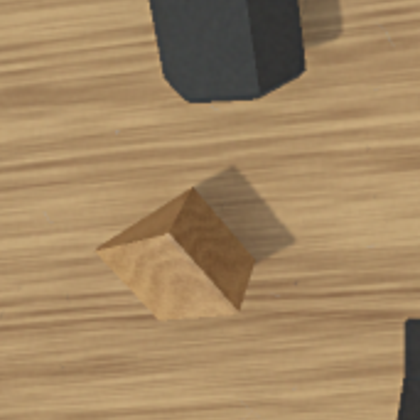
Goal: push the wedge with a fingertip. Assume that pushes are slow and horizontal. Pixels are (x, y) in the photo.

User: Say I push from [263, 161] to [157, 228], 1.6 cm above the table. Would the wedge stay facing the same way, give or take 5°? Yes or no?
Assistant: No
